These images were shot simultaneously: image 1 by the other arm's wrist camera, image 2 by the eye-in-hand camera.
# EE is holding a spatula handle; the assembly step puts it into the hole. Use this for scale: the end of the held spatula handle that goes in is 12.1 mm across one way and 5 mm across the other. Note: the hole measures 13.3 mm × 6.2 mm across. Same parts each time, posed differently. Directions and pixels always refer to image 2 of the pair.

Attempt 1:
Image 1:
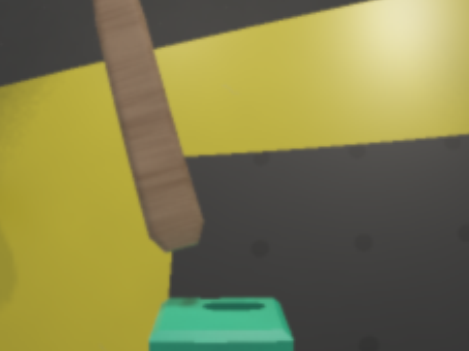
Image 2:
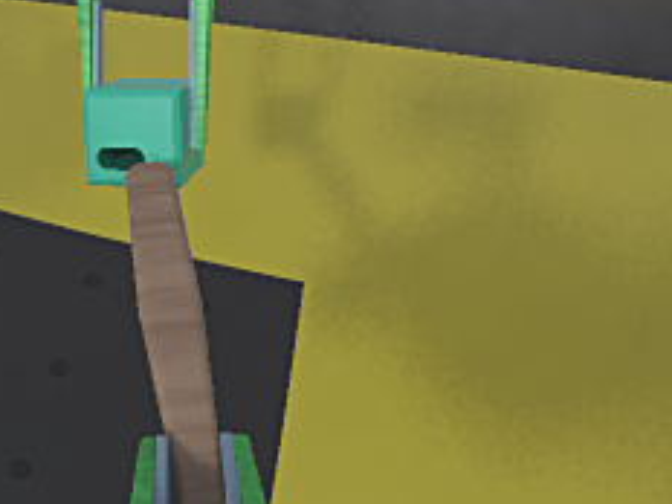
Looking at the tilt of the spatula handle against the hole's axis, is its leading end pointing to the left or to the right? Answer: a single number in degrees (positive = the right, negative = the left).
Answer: -16.9

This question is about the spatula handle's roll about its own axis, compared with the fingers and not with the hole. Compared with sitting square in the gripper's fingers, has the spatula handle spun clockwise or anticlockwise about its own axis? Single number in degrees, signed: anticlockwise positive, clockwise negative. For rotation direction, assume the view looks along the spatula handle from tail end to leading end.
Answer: 1.1

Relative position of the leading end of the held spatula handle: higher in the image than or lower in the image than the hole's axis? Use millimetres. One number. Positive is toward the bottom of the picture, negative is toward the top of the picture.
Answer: 0

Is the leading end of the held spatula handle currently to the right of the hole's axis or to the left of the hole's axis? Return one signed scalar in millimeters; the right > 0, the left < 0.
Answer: 11

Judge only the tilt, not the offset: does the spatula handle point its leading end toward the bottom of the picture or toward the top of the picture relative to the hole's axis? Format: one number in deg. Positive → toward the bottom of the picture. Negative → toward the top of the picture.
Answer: -17.5
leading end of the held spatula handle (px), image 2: [148, 167]
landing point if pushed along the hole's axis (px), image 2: [160, 158]
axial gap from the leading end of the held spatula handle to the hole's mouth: 13 mm

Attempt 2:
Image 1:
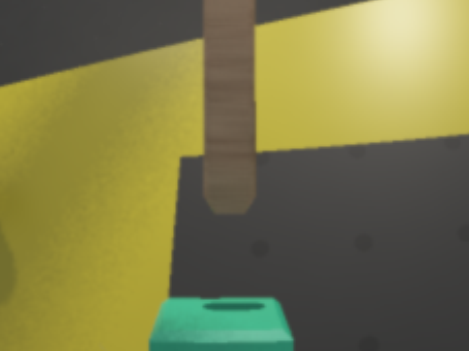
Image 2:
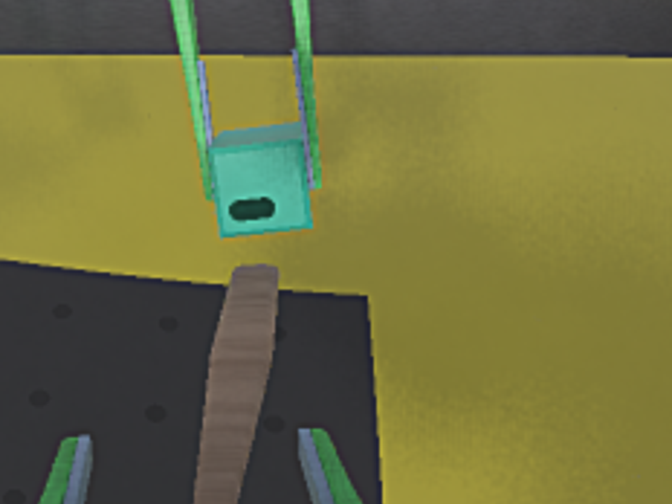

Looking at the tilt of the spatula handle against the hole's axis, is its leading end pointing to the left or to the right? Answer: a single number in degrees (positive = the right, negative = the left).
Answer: 0.0

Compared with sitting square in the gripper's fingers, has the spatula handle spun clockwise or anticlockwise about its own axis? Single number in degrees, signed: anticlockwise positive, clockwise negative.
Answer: 1.8

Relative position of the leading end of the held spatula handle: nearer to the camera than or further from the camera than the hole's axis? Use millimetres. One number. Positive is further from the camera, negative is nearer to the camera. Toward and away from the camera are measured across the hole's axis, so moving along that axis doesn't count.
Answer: 11

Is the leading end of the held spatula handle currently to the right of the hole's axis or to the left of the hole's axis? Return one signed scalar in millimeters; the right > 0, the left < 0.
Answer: 4

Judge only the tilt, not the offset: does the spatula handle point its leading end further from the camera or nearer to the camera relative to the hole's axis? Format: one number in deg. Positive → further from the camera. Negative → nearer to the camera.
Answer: 0.0
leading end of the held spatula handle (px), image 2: [256, 269]
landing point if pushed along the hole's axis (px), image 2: [259, 249]
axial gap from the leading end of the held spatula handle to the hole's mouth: 19 mm

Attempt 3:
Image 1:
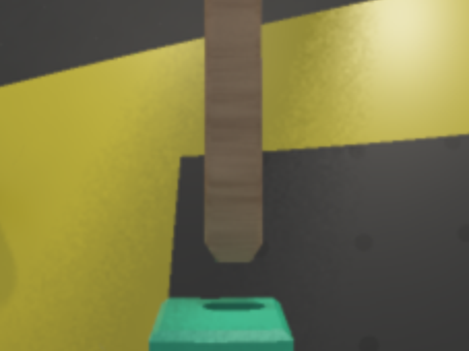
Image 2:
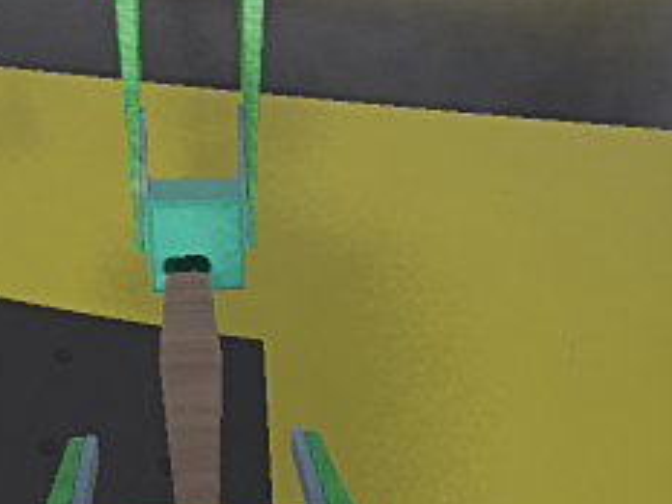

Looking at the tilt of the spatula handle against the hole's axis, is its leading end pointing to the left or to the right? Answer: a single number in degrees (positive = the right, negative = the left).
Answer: 0.0

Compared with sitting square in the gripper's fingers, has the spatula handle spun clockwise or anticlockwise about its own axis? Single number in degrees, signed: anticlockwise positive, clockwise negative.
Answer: 0.0

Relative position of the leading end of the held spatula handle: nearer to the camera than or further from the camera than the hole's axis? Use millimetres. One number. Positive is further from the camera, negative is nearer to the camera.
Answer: 0

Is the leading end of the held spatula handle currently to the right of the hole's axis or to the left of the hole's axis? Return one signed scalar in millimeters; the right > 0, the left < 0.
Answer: 0

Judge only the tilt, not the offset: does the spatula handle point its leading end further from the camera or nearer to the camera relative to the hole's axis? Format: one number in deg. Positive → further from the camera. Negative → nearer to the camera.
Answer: 0.0
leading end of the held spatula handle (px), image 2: [187, 277]
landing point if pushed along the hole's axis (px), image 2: [187, 266]
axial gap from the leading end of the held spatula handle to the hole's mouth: 10 mm

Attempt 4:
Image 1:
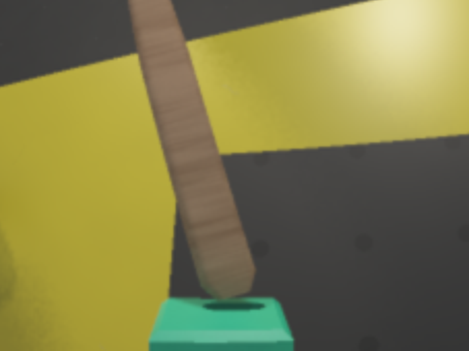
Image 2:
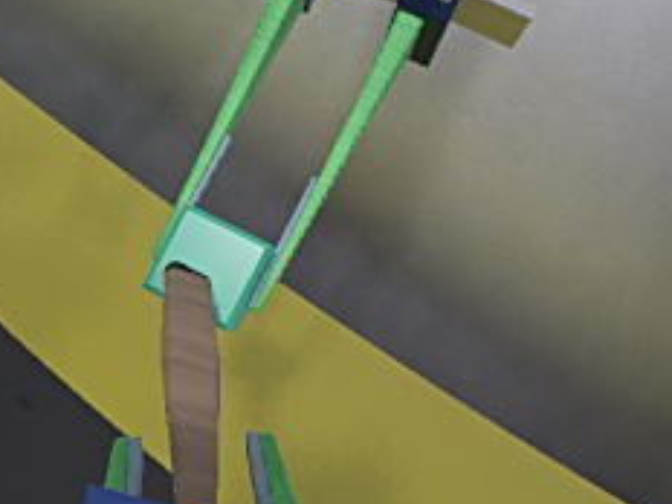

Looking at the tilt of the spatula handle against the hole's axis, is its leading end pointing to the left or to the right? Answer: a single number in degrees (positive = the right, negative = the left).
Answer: -7.8

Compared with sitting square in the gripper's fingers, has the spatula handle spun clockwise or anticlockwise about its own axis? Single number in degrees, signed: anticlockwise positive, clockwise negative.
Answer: -20.4

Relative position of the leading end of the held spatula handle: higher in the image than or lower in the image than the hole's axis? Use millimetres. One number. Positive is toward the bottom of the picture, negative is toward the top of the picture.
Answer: 0

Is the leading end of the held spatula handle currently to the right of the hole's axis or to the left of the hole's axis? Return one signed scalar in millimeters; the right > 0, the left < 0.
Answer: 0

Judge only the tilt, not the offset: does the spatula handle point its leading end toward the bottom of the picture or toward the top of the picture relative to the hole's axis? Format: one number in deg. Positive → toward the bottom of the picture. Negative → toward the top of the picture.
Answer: -20.2
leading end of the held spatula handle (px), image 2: [187, 277]
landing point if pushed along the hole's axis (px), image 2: [188, 277]
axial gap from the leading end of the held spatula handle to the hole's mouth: 2 mm

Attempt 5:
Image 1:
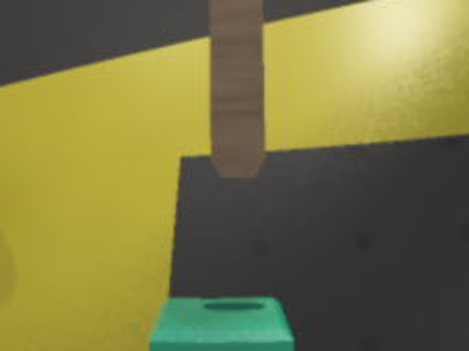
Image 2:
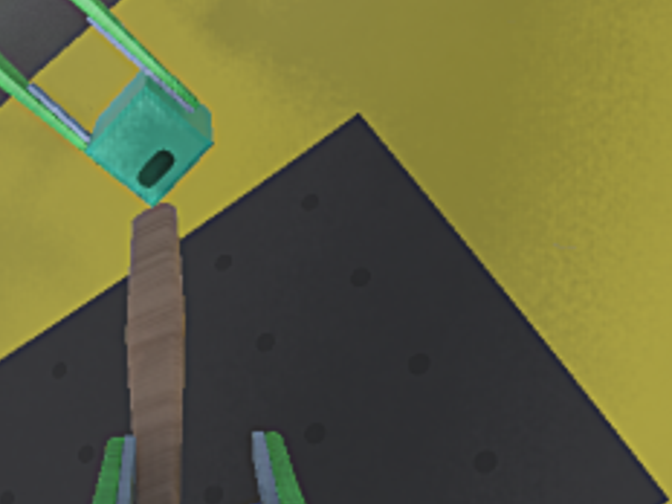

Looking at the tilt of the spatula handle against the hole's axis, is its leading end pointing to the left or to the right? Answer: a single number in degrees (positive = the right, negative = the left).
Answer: -2.4

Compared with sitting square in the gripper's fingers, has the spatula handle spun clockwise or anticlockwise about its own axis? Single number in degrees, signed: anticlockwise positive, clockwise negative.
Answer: 24.5

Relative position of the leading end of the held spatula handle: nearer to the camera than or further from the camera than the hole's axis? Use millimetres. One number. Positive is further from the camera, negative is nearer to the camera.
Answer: 2

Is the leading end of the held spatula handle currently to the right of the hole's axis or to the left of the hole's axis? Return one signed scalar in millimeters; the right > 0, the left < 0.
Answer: 1

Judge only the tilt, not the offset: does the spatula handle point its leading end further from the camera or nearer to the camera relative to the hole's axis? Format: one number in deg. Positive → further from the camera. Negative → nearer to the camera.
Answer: -1.2
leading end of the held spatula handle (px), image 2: [154, 211]
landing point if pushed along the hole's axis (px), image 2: [158, 174]
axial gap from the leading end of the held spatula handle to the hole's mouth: 28 mm
